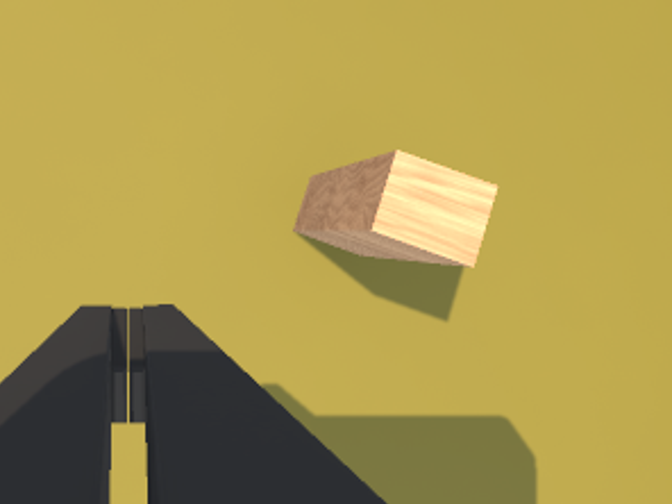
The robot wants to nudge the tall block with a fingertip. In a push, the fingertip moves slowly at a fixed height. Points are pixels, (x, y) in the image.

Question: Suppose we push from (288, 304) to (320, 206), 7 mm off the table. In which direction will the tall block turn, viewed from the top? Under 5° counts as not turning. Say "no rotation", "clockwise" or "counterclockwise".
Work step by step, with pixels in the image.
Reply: In the image, it goes mostly up.
The center of mass is at (376, 212). Projected to the push's height, it's at (340, 215).
The push's line passes left of the center of mass.
Pushing up, left of the center of mass, turns it clockwise.
Answer: clockwise
